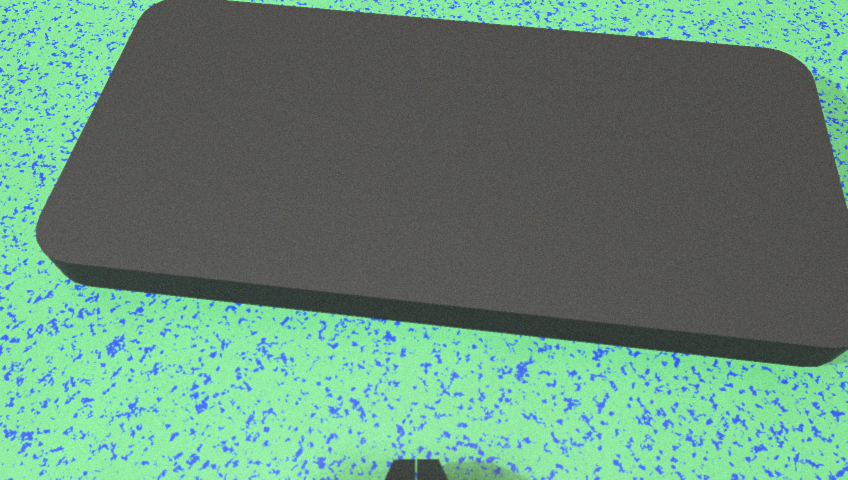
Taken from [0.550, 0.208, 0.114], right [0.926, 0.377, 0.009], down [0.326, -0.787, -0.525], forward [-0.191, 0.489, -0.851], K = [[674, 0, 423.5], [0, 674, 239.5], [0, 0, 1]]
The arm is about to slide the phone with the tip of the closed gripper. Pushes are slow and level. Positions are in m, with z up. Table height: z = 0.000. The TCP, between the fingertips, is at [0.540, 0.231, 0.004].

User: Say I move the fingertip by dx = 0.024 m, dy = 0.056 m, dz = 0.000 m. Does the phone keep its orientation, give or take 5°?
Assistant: No

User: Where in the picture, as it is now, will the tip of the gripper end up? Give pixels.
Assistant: [641, 244]

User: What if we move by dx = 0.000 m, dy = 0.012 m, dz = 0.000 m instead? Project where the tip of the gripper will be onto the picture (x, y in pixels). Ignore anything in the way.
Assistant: [445, 407]
